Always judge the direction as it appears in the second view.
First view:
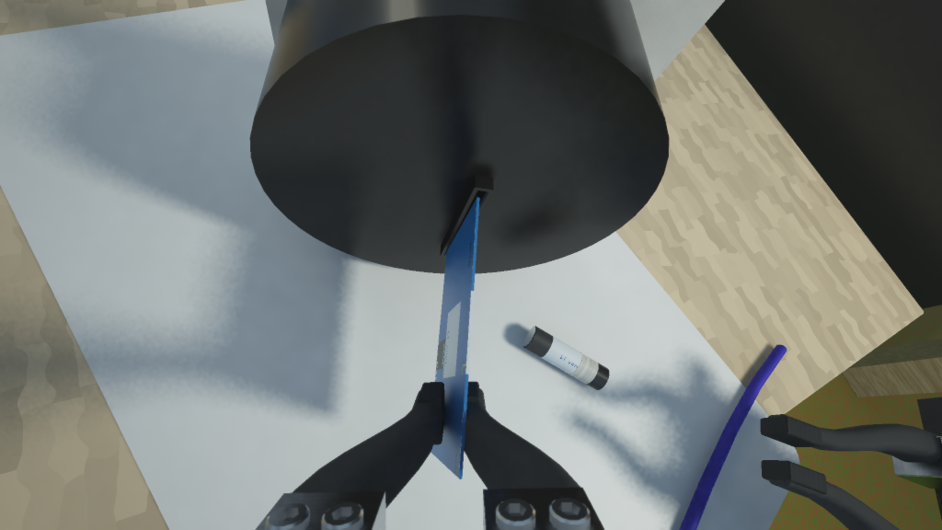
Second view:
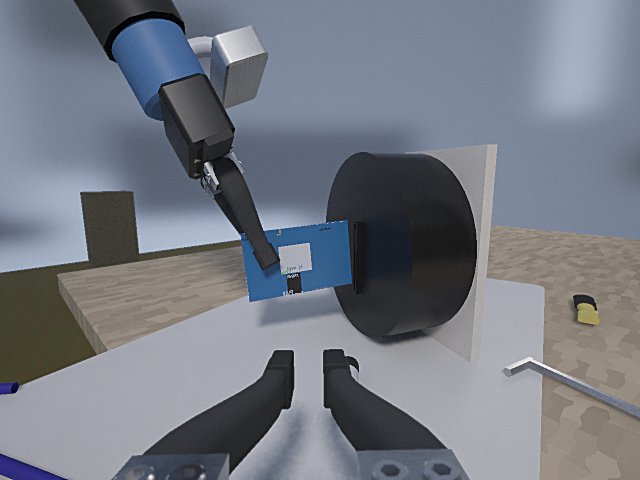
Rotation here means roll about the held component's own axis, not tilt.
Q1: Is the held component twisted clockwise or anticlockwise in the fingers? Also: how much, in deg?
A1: 14° clockwise
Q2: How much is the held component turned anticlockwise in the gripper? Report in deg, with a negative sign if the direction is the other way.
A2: -14
